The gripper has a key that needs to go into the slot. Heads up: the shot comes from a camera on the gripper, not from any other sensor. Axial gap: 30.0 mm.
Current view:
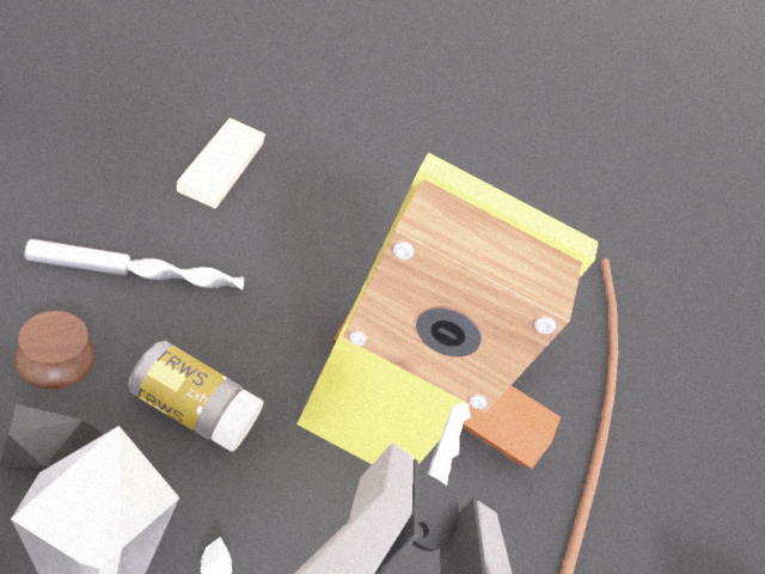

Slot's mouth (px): (447, 333)
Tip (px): (463, 405)
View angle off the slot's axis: 48°
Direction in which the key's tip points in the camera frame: [0.36, -0.66, 0.66]
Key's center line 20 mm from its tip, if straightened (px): (445, 458)
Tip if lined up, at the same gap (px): (421, 398)
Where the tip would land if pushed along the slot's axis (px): (486, 337)
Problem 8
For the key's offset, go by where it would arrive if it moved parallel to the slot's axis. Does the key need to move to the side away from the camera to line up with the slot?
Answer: Yes
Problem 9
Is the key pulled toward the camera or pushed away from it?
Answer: pulled
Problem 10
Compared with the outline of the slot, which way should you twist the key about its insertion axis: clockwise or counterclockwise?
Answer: Twist it counterclockwise.
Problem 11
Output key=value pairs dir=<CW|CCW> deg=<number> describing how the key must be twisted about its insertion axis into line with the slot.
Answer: dir=CCW deg=12
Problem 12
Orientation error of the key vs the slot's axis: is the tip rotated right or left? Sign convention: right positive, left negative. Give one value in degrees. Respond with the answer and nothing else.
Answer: 0
